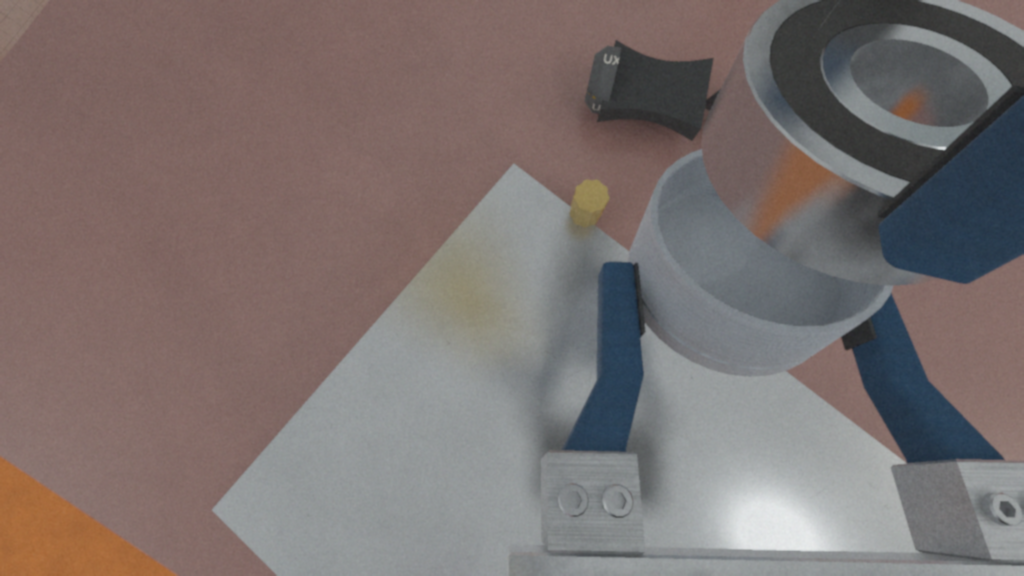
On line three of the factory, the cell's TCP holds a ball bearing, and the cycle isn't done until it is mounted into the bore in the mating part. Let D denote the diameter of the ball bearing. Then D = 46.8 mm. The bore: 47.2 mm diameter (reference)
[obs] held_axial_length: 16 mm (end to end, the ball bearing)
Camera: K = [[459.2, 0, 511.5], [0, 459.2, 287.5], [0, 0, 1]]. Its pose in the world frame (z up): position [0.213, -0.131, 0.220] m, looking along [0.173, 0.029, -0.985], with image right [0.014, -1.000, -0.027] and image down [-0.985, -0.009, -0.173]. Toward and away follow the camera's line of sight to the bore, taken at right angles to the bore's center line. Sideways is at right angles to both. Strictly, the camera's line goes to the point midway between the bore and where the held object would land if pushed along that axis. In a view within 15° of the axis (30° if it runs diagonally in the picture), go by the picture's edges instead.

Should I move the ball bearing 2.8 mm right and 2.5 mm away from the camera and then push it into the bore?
Not yet. That move goes the wrong way. Tilt the ball bearing's tail end 2 deg left and 3 deg away from the camera, pivoting on its leading end. Move the ball bearing 2.8 mm left and 2.5 mm away from the camera. Then slide it straight in.
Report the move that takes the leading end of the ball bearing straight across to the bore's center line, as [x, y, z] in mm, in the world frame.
[3.5, 0.5, -1.3]
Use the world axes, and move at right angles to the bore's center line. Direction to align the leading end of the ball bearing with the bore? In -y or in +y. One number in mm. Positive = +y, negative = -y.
+0.5
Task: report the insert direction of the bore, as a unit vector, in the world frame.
[-0.36, 0.04, -0.93]
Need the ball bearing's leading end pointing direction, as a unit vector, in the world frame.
[-0.30, 0.03, -0.95]
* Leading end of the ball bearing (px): (841, 163)
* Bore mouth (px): (769, 226)
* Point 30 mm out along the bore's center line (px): (864, 106)
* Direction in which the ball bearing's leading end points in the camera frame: [-0.01, 0.46, 0.89]
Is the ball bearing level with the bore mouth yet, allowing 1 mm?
No
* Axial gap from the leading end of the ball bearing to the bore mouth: 21.5 mm
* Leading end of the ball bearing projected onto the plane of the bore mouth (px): (776, 240)
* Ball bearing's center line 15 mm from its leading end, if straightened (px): (908, 84)
